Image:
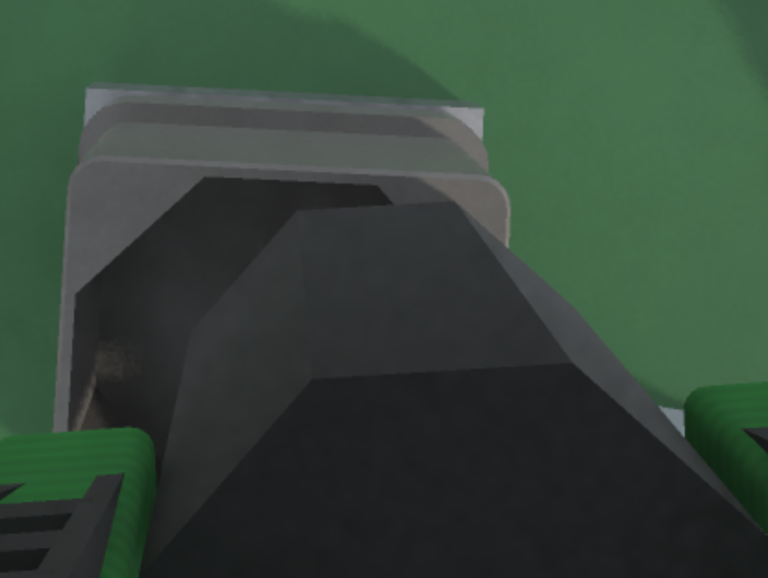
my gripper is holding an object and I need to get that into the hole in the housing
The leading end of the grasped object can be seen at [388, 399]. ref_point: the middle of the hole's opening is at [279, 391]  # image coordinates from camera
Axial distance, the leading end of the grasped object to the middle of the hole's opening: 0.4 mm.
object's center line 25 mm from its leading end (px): [428, 559]
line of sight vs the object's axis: 22 deg
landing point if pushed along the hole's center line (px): [387, 397]
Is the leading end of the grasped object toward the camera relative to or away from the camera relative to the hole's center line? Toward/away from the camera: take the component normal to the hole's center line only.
away
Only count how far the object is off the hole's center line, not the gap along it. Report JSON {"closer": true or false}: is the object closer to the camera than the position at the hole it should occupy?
{"closer": false}
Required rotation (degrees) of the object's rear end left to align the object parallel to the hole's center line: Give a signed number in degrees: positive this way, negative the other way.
-1
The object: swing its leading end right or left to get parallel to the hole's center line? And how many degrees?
left, 1 deg
